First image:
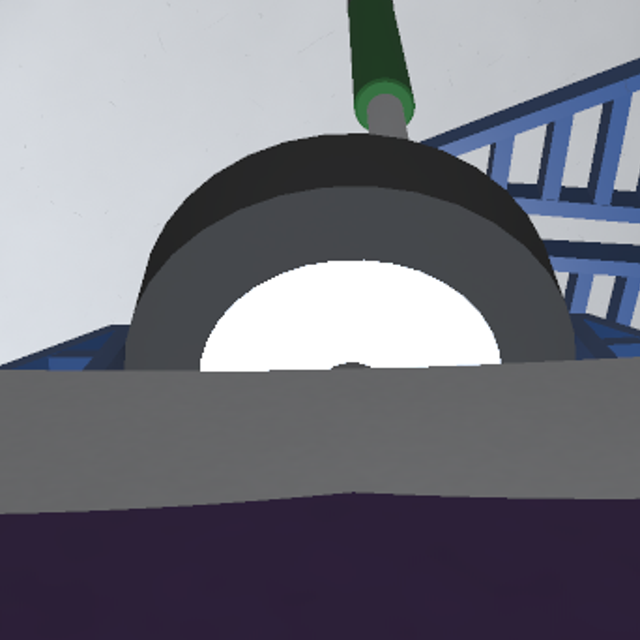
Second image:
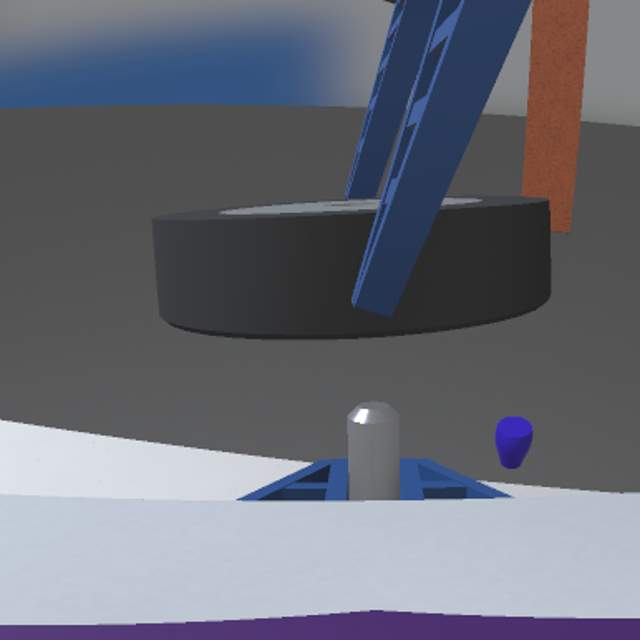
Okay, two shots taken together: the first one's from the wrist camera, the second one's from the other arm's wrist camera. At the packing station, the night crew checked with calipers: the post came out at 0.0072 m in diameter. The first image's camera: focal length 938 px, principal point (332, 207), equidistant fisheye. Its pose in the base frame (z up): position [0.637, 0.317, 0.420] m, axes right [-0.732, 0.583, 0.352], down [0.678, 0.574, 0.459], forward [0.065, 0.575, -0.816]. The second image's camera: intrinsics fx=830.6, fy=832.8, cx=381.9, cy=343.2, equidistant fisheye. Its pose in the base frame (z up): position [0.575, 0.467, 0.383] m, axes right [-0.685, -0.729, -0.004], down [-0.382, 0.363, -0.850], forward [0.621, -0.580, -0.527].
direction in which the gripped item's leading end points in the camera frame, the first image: [-0.01, -0.50, 0.87]
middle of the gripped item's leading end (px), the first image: (348, 319)
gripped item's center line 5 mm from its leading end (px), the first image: (349, 342)
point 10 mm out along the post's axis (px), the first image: (409, 293)

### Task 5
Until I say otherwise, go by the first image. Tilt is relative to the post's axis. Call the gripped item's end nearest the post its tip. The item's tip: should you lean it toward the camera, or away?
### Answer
away

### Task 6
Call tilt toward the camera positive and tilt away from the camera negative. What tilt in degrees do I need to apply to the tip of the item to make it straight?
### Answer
-2°
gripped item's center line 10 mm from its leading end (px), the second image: (351, 232)
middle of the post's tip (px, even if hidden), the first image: (404, 256)

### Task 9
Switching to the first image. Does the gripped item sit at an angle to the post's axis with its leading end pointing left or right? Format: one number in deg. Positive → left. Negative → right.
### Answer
0
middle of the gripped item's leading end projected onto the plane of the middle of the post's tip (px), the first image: (347, 268)
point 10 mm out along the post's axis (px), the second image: (372, 333)
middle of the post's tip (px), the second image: (373, 405)

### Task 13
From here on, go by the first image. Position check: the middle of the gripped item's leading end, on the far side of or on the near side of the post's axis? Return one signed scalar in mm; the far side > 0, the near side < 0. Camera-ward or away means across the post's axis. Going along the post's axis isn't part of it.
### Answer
1

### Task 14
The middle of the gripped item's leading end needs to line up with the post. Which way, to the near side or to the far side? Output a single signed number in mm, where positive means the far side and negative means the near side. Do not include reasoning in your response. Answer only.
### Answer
-1
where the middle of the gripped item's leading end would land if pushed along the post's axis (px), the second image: (356, 390)

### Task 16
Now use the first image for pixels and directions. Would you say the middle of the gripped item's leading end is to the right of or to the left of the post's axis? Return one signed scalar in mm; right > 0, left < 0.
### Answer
-9

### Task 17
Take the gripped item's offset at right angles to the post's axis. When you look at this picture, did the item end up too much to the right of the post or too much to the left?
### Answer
left
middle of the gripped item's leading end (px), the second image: (354, 301)

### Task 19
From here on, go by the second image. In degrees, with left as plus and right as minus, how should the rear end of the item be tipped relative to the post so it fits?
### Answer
-2°

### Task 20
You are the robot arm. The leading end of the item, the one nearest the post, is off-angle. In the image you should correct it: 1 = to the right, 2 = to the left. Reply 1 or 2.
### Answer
2
